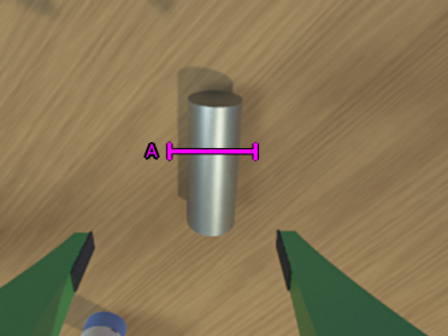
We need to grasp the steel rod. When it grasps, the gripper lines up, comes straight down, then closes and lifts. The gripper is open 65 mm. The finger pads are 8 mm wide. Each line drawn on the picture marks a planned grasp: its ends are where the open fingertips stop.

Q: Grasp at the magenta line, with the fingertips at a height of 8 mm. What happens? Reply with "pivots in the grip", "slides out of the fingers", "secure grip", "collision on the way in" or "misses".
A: secure grip
